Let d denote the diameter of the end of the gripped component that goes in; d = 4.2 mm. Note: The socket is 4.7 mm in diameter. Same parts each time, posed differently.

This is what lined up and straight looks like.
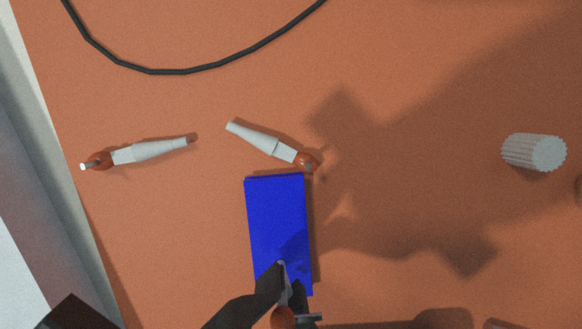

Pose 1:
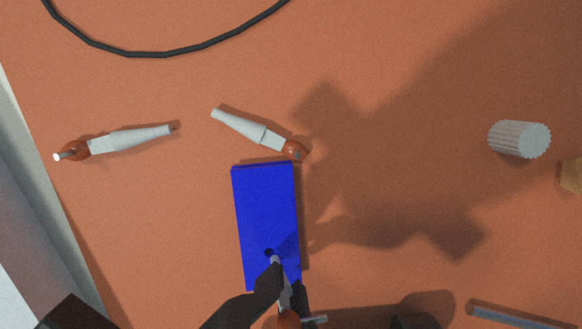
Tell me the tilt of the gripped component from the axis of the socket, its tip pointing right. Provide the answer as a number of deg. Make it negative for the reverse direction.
-4.0

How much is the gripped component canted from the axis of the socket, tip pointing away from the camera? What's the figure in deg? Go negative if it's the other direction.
-4.5
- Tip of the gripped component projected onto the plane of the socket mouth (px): (274, 258)
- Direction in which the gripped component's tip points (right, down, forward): [-0.18, -0.30, 0.94]

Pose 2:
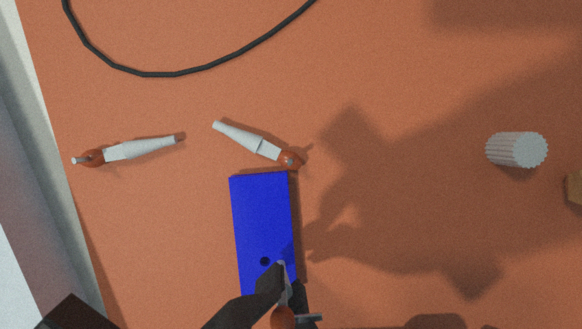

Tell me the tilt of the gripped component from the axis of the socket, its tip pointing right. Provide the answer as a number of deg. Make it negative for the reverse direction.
-2.0

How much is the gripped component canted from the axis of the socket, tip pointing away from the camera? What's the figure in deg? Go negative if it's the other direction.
-4.4
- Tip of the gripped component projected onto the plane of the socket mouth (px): (280, 263)
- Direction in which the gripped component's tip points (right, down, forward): [-0.05, -0.18, 0.98]

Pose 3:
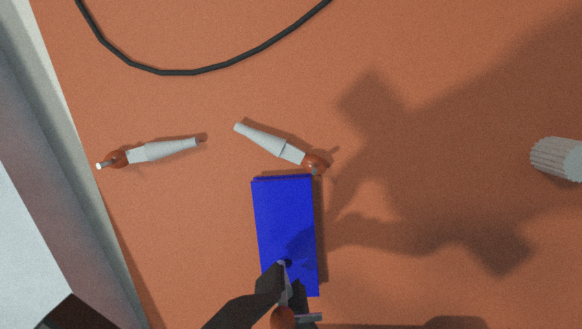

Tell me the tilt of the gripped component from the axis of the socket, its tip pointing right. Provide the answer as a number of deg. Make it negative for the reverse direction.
-5.3

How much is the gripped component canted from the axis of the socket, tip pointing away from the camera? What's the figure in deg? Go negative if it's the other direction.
3.9
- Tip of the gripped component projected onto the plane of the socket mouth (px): (280, 262)
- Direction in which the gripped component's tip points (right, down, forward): [-0.05, -0.18, 0.98]

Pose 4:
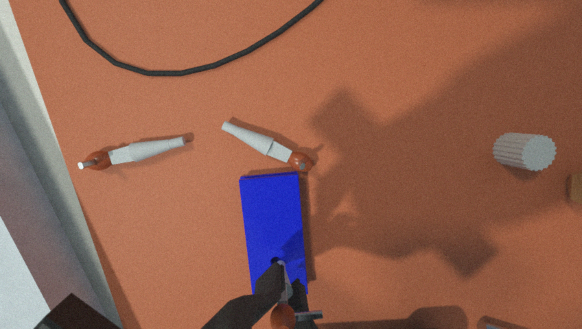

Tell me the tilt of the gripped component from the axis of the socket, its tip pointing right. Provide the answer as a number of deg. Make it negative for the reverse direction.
-0.2

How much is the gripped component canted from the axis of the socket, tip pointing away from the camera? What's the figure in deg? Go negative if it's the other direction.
1.2
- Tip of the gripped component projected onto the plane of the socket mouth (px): (280, 262)
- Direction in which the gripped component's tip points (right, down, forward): [-0.06, -0.15, 0.99]

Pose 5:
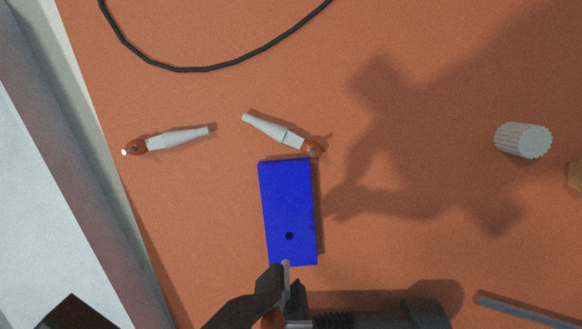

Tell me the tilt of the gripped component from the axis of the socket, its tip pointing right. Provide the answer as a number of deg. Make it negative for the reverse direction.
5.2

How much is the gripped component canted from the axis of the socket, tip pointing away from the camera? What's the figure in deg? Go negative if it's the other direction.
0.7
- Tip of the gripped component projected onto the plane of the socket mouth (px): (287, 239)
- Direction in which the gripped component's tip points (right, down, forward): [0.10, -0.22, 0.97]
